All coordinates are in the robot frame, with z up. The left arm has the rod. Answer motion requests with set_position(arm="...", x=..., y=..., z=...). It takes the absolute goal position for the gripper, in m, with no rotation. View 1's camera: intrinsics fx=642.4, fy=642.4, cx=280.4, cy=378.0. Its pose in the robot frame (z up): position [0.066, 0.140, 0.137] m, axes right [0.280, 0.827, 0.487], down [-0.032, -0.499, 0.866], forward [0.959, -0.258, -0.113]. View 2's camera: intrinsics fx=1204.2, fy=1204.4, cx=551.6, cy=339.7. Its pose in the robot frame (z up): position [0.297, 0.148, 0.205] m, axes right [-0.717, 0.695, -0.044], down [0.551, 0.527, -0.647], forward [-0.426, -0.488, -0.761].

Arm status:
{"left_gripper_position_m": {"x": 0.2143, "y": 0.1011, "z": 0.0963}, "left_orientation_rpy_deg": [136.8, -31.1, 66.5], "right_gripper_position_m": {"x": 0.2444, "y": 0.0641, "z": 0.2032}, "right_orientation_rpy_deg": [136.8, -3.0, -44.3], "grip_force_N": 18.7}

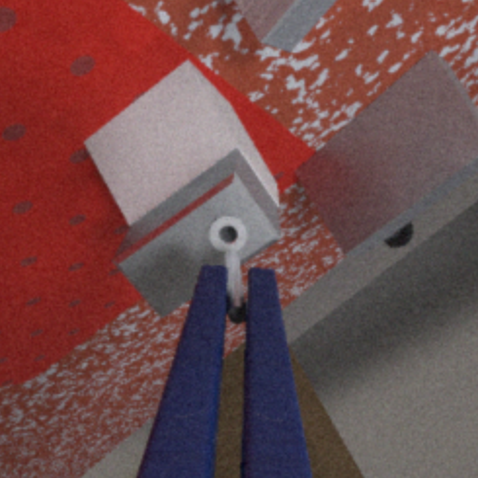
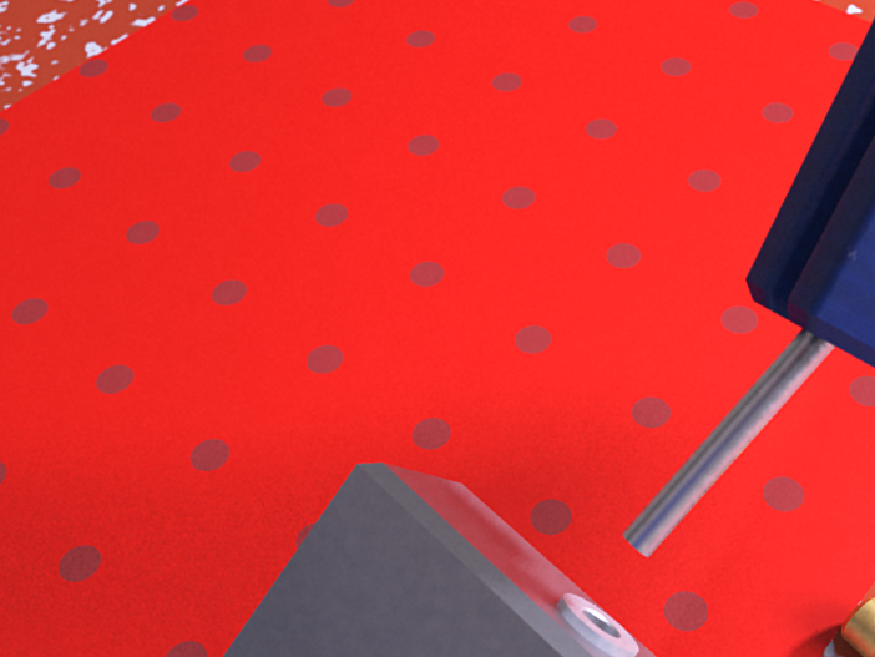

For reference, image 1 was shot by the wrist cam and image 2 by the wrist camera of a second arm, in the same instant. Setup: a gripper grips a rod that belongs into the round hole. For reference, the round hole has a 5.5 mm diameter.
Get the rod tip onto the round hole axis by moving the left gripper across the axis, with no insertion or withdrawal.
set_position(arm="left", x=0.2124, y=0.1021, z=0.0934)
